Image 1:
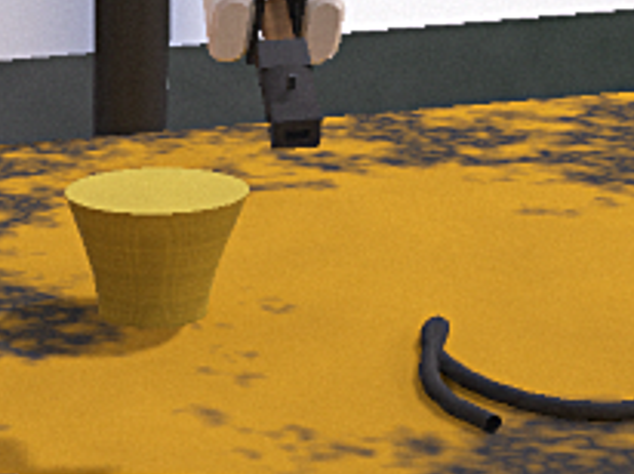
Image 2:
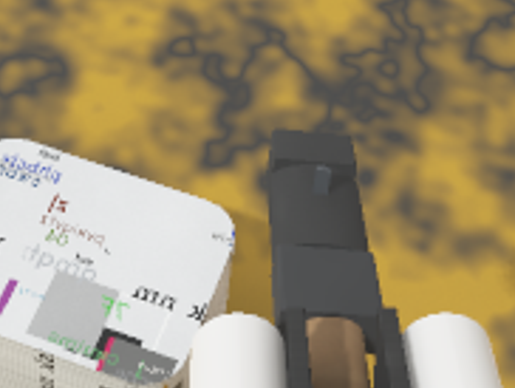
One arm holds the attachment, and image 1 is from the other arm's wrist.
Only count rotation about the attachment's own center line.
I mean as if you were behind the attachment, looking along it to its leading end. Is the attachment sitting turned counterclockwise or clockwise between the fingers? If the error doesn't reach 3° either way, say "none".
clockwise
